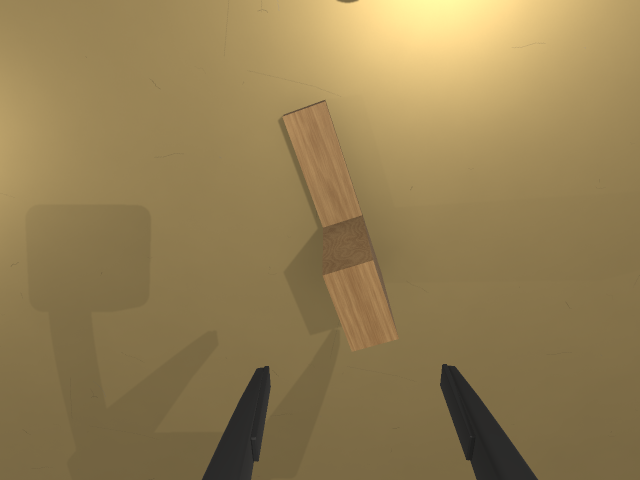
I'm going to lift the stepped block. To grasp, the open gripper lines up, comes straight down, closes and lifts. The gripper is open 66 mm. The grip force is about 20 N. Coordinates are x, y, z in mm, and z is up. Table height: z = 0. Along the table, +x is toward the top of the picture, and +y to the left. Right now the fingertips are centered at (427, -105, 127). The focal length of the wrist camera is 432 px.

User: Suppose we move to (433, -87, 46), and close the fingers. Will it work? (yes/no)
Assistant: no

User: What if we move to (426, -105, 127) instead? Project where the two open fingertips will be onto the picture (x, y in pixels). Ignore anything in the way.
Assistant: (272, 378) and (442, 376)

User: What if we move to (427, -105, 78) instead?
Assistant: (281, 308) and (415, 306)

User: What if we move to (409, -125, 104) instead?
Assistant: (323, 373) and (469, 371)

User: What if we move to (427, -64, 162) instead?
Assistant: (128, 449) and (338, 448)

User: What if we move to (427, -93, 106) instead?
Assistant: (248, 343) and (401, 341)

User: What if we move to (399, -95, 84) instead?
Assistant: (263, 362) and (394, 360)

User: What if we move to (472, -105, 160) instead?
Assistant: (248, 329) and (488, 326)

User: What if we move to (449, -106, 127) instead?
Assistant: (270, 329) and (450, 327)
